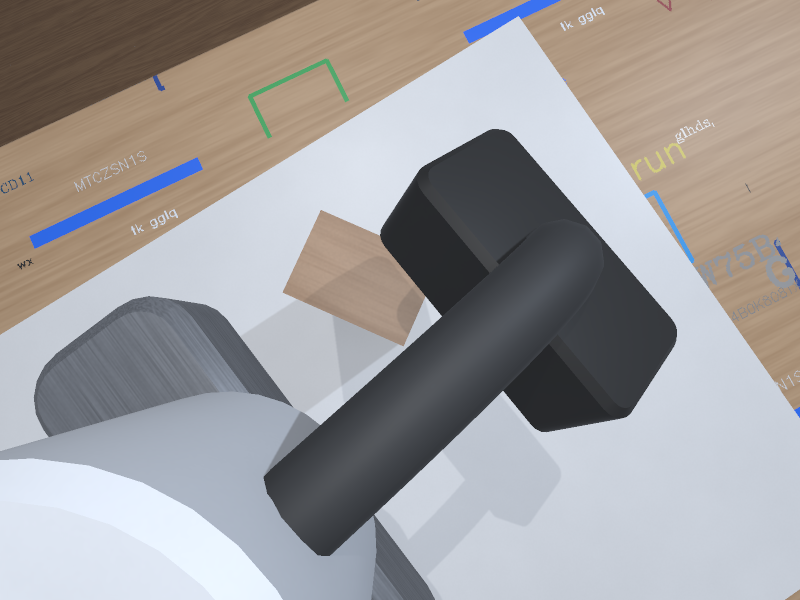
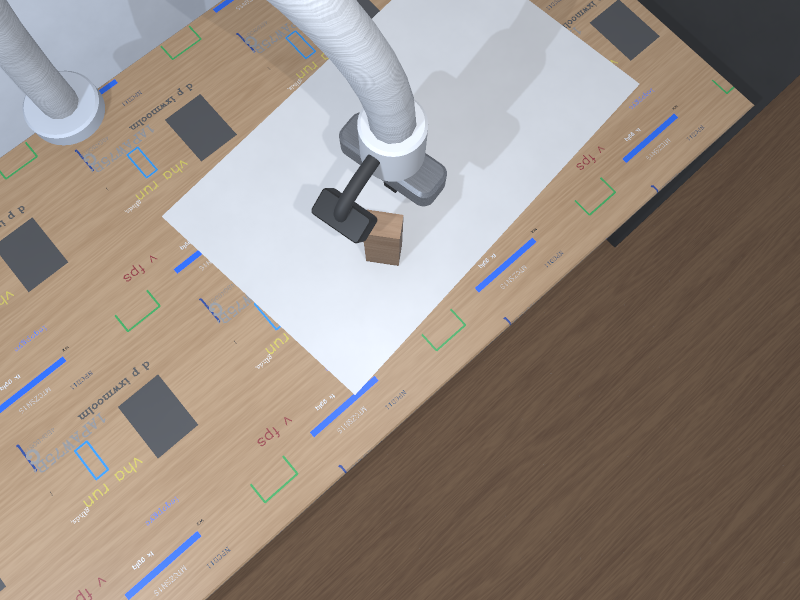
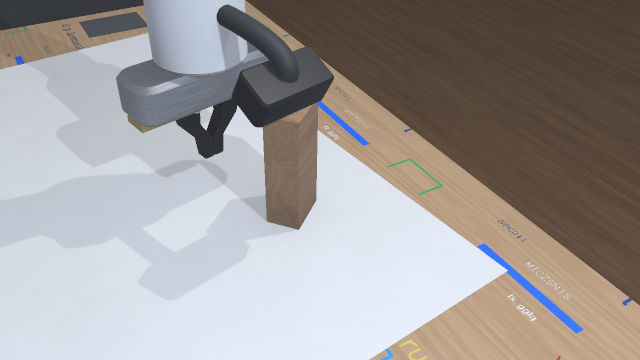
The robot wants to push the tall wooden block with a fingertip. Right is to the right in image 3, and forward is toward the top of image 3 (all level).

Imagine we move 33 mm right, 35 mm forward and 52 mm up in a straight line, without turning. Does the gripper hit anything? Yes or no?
No
